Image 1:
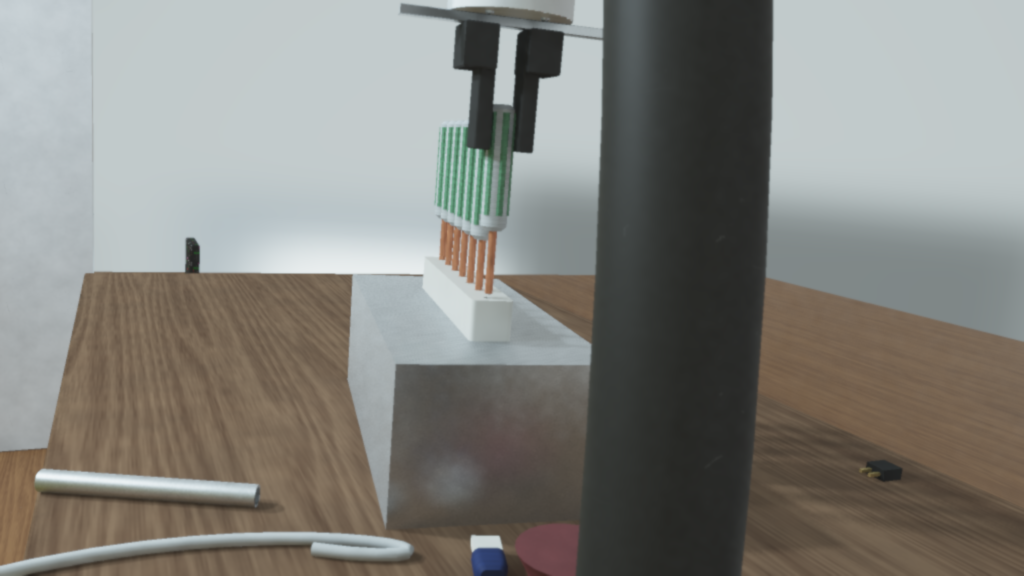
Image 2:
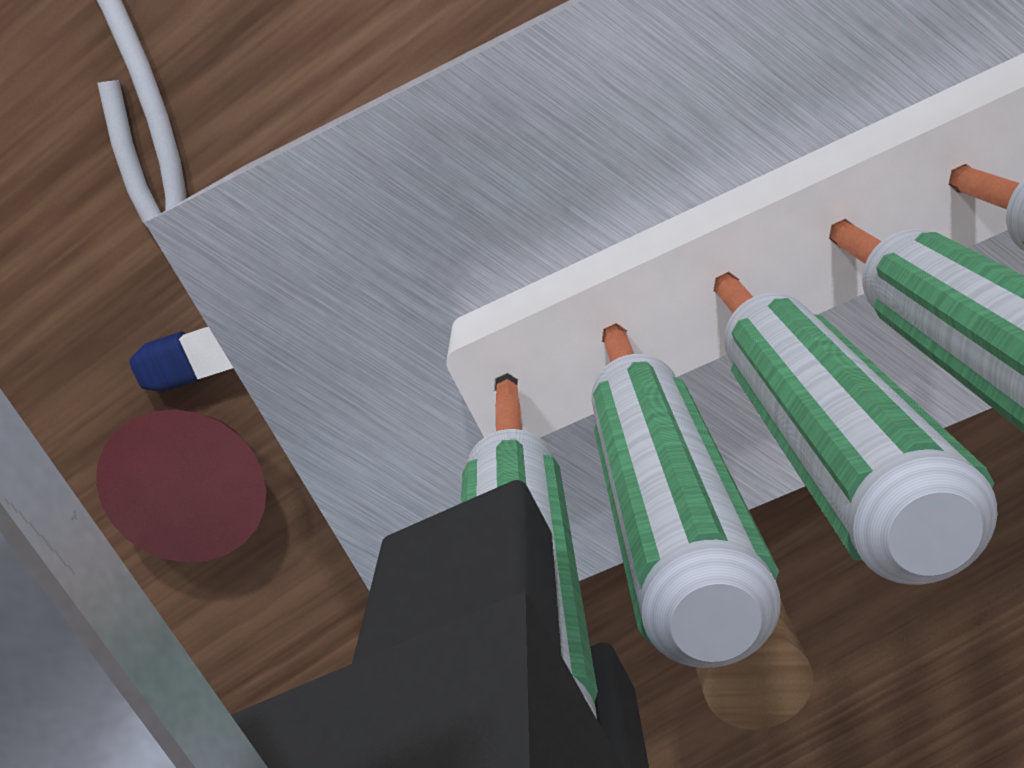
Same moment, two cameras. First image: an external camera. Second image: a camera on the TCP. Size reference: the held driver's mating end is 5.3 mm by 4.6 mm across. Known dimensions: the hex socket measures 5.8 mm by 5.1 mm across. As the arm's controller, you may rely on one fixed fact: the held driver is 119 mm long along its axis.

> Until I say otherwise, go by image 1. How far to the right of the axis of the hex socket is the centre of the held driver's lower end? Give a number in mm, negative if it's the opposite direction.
0.0
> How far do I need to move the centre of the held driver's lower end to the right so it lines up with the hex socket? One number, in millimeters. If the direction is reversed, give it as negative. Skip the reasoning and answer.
0.0
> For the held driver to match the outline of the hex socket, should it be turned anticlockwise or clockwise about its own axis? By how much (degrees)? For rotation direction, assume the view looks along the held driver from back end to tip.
0°
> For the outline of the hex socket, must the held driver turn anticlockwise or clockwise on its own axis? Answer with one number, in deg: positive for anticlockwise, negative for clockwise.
0
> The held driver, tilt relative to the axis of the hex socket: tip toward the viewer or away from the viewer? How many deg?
1° toward
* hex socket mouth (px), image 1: (488, 297)
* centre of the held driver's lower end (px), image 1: (488, 293)
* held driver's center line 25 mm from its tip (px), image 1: (491, 255)
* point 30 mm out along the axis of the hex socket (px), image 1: (491, 251)
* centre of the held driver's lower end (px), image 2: (506, 389)
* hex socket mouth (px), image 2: (506, 385)
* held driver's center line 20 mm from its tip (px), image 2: (508, 423)
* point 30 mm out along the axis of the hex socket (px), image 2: (507, 438)
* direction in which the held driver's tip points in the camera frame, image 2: [-0.02, -0.33, 0.94]
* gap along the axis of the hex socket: 2.6 mm
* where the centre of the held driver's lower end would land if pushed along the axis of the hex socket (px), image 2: (506, 385)
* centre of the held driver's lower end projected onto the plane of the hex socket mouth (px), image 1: (488, 297)
